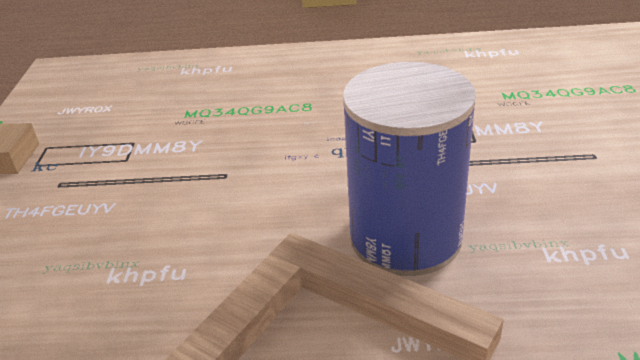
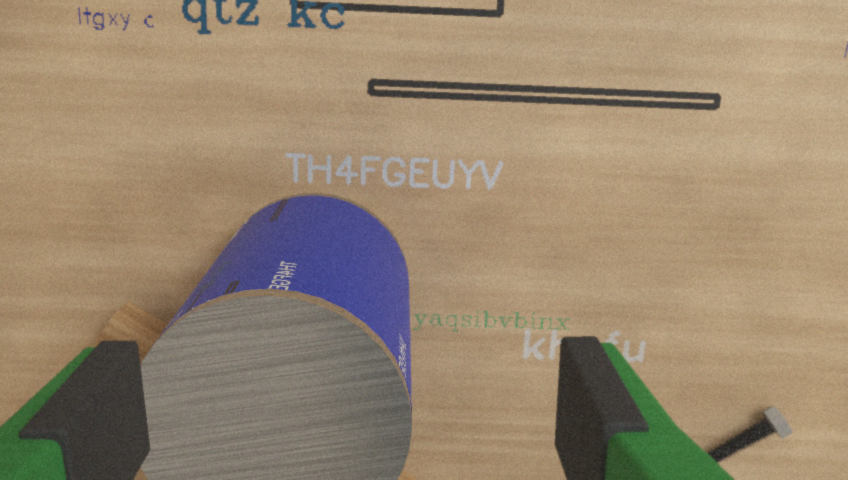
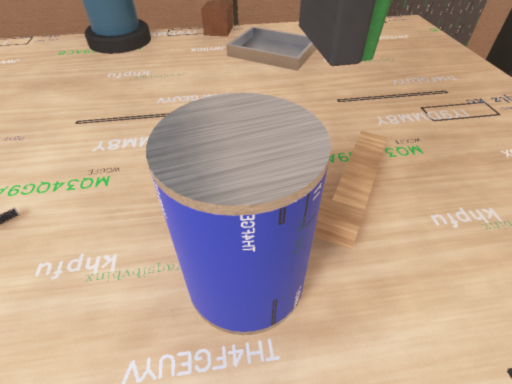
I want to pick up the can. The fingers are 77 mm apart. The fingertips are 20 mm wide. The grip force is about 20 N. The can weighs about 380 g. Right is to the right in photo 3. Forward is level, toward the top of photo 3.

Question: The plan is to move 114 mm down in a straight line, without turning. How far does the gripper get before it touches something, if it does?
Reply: About 51 mm
